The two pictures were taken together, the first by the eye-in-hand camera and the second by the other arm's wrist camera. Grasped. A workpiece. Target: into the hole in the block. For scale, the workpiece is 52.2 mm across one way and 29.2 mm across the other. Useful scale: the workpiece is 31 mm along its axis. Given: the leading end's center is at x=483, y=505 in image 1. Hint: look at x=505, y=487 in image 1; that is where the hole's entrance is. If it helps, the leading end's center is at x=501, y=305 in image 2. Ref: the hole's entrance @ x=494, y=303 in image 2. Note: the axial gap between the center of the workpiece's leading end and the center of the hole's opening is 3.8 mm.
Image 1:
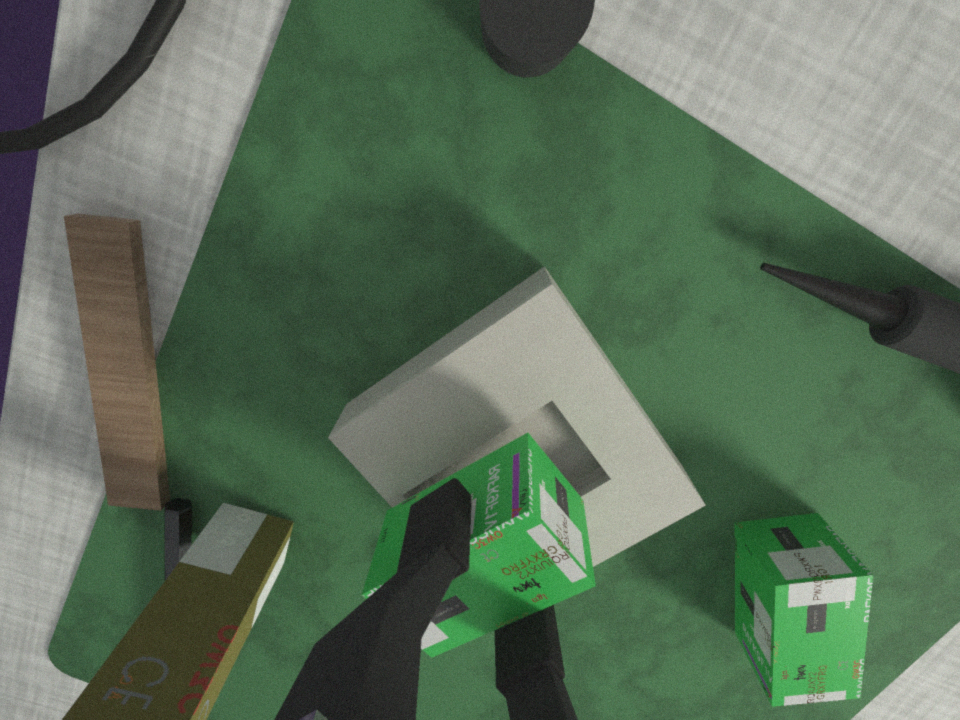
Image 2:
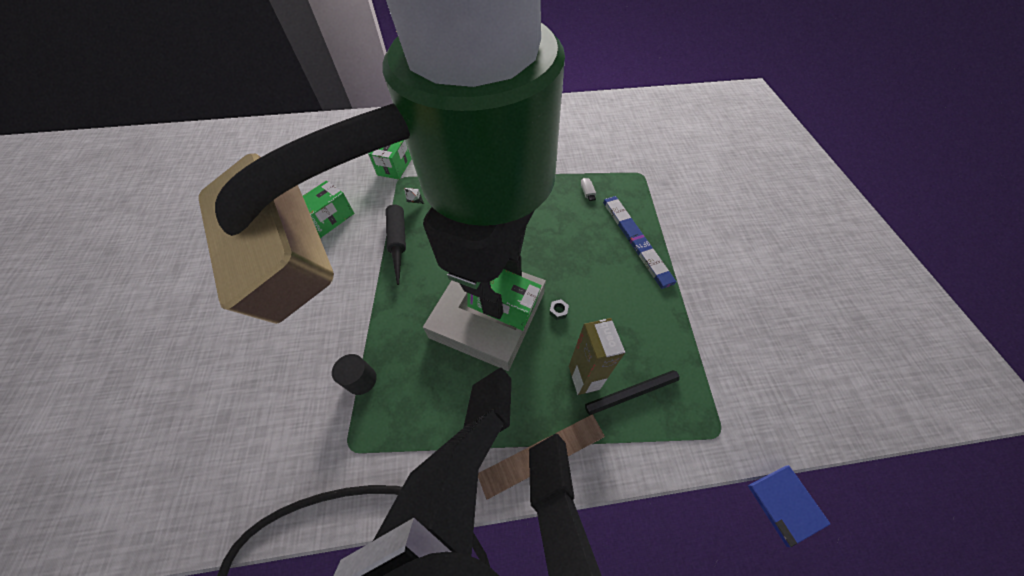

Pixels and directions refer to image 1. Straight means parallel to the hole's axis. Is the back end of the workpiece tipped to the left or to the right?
left
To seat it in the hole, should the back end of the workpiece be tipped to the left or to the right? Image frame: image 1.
right
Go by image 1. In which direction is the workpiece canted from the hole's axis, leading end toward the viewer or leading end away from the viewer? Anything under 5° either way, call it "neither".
toward
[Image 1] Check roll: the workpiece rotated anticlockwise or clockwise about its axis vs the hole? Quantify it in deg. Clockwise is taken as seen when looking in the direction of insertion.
0°
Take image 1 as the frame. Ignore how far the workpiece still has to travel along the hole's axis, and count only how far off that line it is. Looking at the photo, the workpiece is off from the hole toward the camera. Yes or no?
No
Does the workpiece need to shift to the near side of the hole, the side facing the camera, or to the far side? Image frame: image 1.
near
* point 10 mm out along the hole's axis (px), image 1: x=506, y=506
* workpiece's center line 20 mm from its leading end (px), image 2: x=504, y=293
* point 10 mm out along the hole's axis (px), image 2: x=493, y=298
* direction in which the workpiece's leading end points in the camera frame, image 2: [-0.13, 0.53, 0.84]
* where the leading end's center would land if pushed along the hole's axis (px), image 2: x=502, y=307
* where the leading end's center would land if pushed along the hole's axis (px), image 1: x=483, y=498
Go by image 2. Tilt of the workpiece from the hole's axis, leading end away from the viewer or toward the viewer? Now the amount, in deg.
0°
